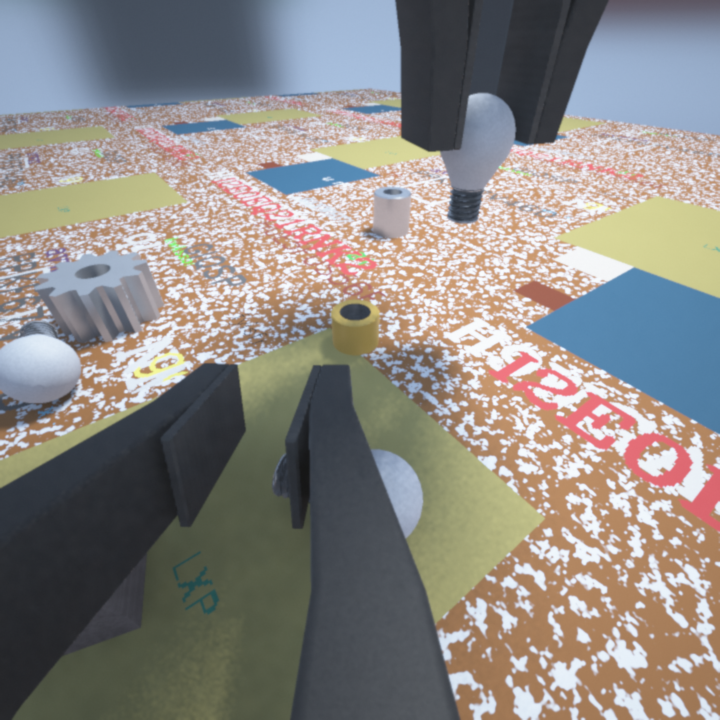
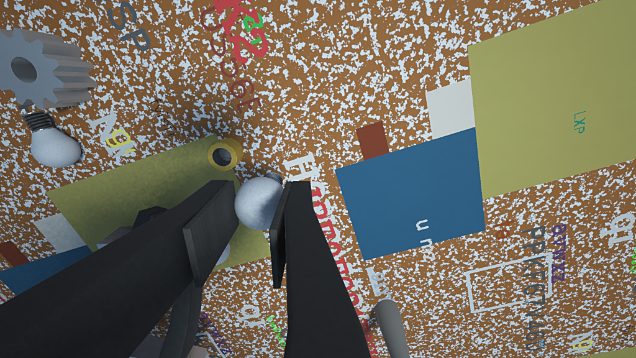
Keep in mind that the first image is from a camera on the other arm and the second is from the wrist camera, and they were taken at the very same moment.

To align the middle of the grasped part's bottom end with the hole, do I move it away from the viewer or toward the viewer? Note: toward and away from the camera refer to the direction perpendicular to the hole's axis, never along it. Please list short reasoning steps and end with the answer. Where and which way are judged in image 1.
Image 1: leading end at (462, 218), hole at (355, 311)
Image 2: leading end at (272, 181), hole at (221, 157)
Let g be the gap along the axis, d the offset away from image 1's camera, and s the offset to the right in image 1
s ≈ 39.3 mm
In image 1 it looks 34.2 mm out along the axis: 0.84 g + 0.54 d - 0.08 s = 34.2
In image 2 it looks -12.3 mm out along the axis: 0.46 g - 0.77 d - 0.45 s = -12.3
Solving: g = 35.4 mm, d = 14.1 mm
Final answer: toward
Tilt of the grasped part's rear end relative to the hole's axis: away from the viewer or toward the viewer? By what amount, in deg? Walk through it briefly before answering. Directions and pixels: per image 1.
Leading end at (462, 218)
30 mm back along its center line: (478, 125)
If it were straight, that would be at (478, 125)
The difference has a component of 0.0 px toward the viewer
At about 0.63 px/mm, that's 0.0 / 0.63 = 0.0 mm
Its rear end leans asin(0.0 / 30) = 0° that way
Final answer: 0°
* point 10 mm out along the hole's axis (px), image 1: (354, 290)
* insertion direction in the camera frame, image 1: [0.00, 0.76, 0.65]
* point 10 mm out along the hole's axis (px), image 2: (216, 161)
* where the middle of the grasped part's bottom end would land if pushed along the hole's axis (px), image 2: (282, 162)
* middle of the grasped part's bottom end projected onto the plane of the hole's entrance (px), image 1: (448, 300)
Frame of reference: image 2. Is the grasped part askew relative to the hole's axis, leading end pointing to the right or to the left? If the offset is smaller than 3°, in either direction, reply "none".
none
